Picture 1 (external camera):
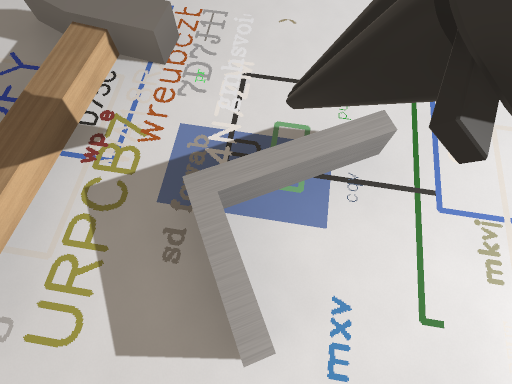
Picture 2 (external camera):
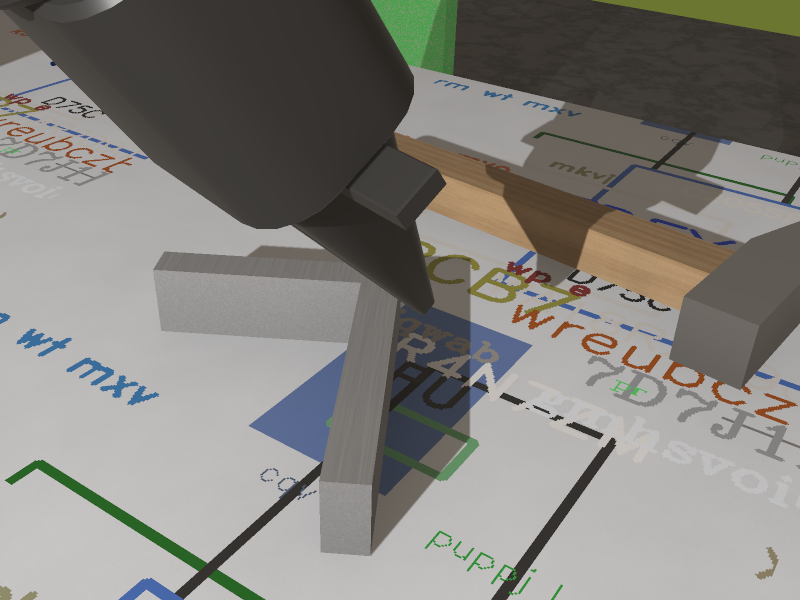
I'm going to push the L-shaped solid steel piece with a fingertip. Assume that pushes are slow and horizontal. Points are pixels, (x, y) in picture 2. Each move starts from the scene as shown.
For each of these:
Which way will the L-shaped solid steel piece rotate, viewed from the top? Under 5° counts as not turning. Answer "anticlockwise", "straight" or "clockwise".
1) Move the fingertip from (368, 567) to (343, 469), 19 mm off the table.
straight
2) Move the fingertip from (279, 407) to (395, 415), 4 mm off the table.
anticlockwise
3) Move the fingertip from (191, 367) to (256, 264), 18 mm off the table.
clockwise
